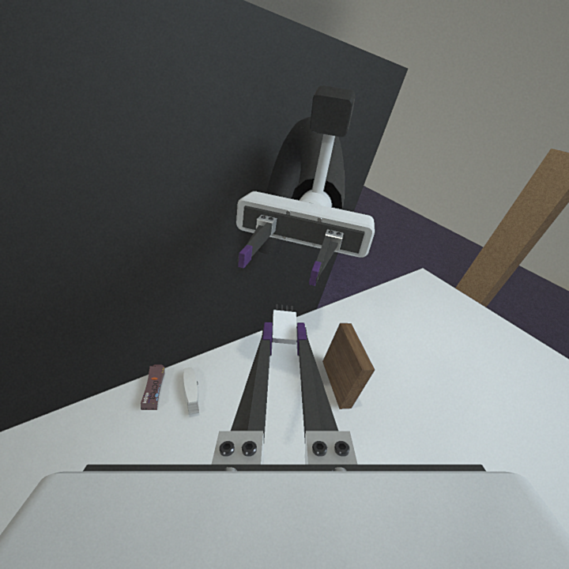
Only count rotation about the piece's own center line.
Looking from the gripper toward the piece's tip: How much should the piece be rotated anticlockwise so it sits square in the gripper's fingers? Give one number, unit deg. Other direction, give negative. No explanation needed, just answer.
8
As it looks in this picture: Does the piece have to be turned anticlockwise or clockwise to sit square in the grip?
Anticlockwise
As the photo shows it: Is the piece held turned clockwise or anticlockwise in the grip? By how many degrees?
Clockwise, 8°
